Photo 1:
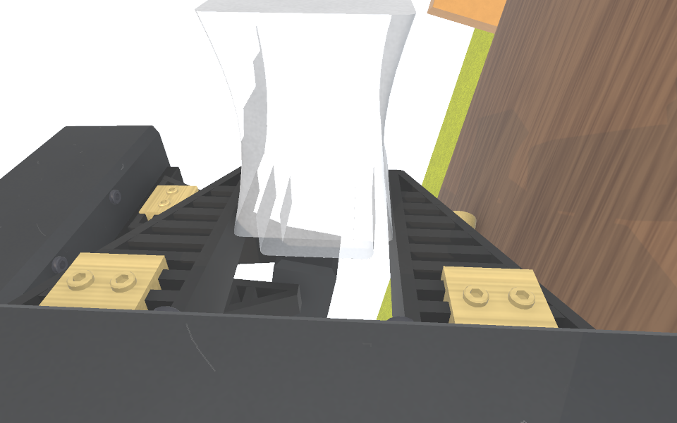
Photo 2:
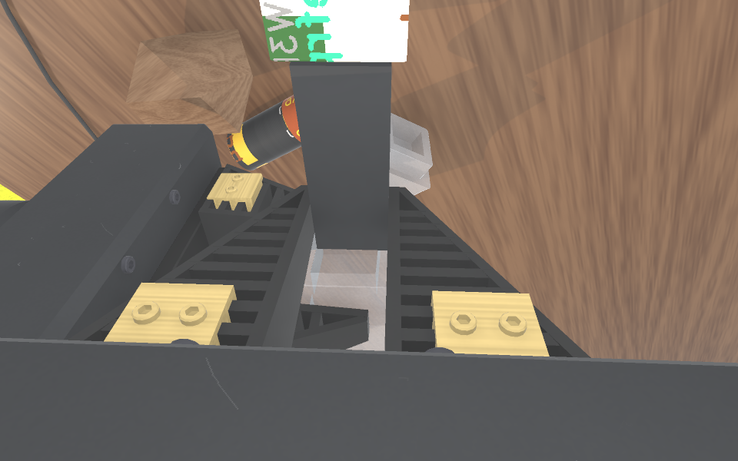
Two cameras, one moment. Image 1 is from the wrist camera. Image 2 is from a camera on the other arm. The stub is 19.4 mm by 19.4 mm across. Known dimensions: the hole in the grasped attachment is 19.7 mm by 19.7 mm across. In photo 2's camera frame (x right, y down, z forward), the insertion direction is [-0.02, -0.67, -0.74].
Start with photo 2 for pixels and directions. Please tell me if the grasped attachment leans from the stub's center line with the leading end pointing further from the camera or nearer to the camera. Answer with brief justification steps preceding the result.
Leading end at (346, 251)
30 mm back along its center line: (352, 315)
If it were straight, that would be at (350, 304)
The difference has a component of 11.9 px nearer to the camera
At about 2.38 px/mm, that's 11.9 / 2.38 = 5.0 mm
Its tail end leans asin(5.0 / 30) = 10° that way, so its leading end points further from the camera
So: Further
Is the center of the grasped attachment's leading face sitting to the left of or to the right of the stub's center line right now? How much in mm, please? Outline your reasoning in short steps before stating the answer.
Leading end at (346, 251), stub at (354, 228)
Gap along the axis ≈ 13.2 mm
Pushed straight on, it lands at (344, 223)
Its miss has a component of 10.3 px to the left
Scale that way ≈ 3.42 px/mm
Offset = 10.3 / 3.42 = 3.0 mm
So: Left, 3.0 mm
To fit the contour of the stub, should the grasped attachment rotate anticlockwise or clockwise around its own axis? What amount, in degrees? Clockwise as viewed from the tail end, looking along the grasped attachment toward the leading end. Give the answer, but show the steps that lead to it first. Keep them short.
Across its leading end, its midline runs from (298, 250) to (395, 252)
Matched to the stub, that would run from (298, 251) to (395, 251)
So it's rolled about 1° anticlockwise
So: Clockwise, 1°
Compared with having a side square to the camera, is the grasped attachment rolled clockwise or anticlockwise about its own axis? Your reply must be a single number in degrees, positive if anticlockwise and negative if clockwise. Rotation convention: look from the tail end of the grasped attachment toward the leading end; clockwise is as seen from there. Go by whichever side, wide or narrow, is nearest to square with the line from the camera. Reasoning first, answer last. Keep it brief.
Across its leading end, its midline runs from (298, 250) to (395, 252)
Square to the camera, that would run from (297, 256) to (394, 247)
So it's rolled about 10° anticlockwise
So: 10
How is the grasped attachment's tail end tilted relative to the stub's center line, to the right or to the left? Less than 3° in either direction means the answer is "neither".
neither
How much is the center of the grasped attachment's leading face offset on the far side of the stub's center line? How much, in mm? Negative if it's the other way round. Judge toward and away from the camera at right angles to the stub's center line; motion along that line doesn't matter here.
2.3
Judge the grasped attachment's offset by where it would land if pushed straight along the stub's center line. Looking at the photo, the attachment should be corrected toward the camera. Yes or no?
Yes
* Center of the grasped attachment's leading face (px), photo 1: (320, 223)
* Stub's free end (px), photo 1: (310, 246)
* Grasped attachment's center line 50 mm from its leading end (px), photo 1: (316, 48)
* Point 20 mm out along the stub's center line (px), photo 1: (318, 197)
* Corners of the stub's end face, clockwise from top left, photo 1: (290, 226), (335, 234), (331, 268), (281, 259)
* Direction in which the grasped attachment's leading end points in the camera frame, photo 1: [0.00, 0.81, 0.59]
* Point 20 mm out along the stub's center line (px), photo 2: (357, 269)
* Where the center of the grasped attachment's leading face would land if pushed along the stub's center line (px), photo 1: (314, 254)
